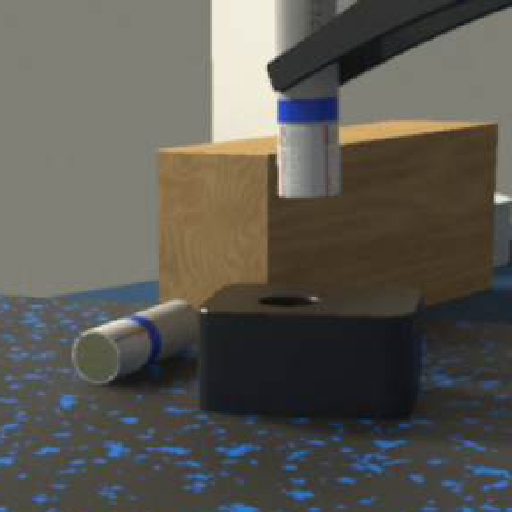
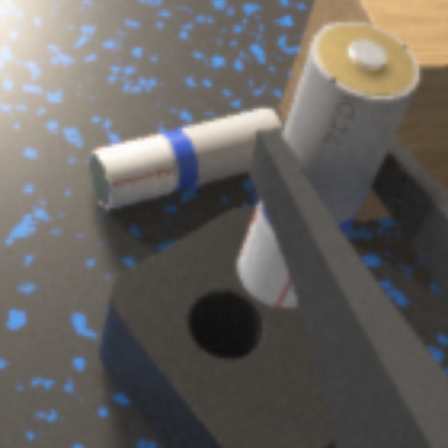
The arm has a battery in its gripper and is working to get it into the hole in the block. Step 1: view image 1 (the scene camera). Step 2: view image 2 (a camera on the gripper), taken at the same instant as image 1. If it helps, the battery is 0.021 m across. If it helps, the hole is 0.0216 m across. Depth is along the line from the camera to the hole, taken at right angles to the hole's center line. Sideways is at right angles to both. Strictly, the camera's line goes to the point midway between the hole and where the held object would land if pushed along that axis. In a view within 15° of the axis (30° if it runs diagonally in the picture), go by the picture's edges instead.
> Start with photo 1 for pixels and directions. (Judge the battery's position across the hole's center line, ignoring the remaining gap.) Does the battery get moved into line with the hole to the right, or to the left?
left

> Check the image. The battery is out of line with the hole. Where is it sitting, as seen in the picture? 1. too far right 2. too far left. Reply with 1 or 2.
1

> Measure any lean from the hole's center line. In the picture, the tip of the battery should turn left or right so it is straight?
left

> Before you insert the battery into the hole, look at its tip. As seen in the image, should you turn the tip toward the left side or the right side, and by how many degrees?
The left side, 2 degrees

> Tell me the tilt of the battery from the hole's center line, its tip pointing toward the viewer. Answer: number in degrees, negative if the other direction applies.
0

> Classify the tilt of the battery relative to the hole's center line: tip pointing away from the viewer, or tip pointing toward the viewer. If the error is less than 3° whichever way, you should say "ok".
ok
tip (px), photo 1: [309, 195]
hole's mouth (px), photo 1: [288, 301]
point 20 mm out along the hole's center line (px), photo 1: [289, 244]
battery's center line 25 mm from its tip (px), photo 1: [308, 121]
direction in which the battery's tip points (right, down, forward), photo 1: [0.06, 0.97, 0.25]
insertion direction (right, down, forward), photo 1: [0.03, 0.97, 0.26]
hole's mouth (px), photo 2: [227, 324]
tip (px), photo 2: [279, 271]
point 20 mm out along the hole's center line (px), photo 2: [243, 288]
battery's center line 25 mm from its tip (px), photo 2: [306, 208]
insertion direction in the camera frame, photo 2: [-0.03, 0.65, 0.76]
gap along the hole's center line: 37 mm
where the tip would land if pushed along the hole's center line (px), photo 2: [244, 341]
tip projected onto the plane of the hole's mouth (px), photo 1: [308, 301]
